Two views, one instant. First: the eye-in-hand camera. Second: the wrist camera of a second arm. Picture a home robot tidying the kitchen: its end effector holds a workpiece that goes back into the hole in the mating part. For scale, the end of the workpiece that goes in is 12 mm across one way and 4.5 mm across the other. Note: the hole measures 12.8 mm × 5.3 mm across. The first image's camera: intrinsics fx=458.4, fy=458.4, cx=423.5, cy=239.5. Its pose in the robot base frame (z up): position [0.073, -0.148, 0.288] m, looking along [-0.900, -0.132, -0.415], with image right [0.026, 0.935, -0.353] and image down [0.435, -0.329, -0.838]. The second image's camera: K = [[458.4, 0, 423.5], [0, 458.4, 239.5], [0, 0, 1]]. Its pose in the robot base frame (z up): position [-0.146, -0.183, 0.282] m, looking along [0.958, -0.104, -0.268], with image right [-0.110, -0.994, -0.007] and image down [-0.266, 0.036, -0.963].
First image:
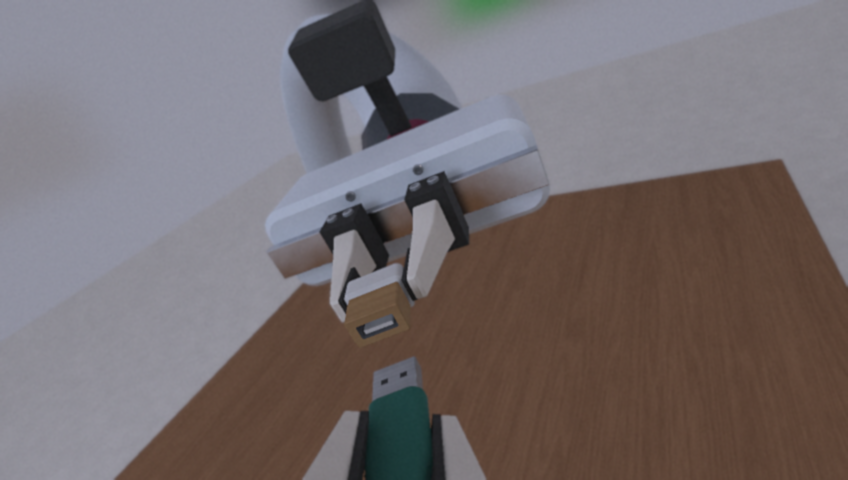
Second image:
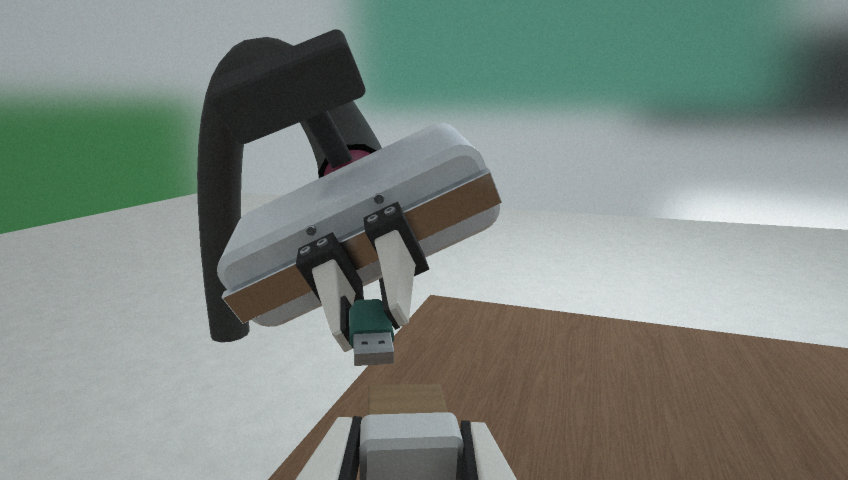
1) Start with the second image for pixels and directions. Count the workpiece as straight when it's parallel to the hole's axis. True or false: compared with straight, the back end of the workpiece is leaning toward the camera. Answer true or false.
true
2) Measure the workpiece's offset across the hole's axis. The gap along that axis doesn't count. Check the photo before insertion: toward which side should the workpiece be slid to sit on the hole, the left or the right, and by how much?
The right, 7 mm
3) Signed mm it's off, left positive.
7 mm
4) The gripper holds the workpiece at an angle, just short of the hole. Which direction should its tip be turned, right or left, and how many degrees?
Left, 3 degrees
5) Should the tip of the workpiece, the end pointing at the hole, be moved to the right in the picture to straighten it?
No
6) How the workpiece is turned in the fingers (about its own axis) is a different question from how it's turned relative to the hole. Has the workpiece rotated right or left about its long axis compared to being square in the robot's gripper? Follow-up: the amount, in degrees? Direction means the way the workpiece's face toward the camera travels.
26 deg right
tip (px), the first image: [397, 369]
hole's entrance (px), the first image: [377, 326]
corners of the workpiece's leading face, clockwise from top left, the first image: [373, 371], [414, 355], [421, 368], [380, 383]
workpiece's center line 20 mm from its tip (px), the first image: [398, 427]
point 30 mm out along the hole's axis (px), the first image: [370, 399]
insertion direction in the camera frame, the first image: [-0.03, -0.45, 0.89]
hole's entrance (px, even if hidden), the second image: [404, 402]
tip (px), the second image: [374, 358]
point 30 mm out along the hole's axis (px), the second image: [397, 346]
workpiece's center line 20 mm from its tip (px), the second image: [370, 327]
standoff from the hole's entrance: 23 mm
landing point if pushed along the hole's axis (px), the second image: [374, 403]
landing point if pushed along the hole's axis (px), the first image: [399, 318]
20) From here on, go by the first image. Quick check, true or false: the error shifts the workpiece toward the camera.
True
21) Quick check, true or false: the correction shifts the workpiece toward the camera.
False
